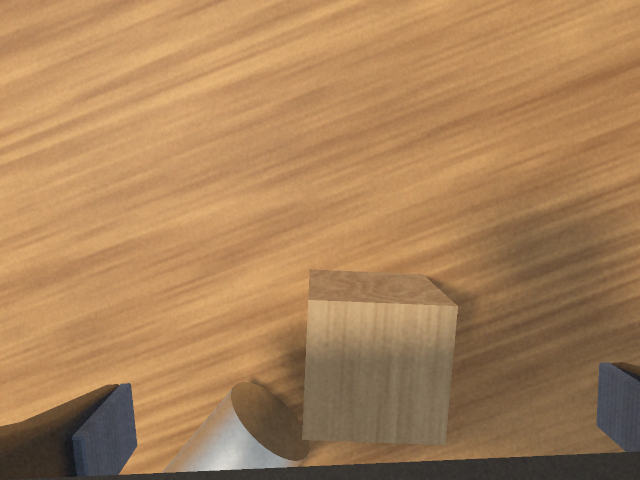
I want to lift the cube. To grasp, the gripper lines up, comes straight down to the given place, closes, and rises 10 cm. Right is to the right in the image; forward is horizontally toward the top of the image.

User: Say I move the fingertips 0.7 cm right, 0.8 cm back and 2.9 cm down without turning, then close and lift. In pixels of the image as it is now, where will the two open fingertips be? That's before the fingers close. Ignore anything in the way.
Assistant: [197, 389] and [558, 373]

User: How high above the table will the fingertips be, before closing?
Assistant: 5.6 cm

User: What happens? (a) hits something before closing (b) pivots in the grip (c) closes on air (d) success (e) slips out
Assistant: c
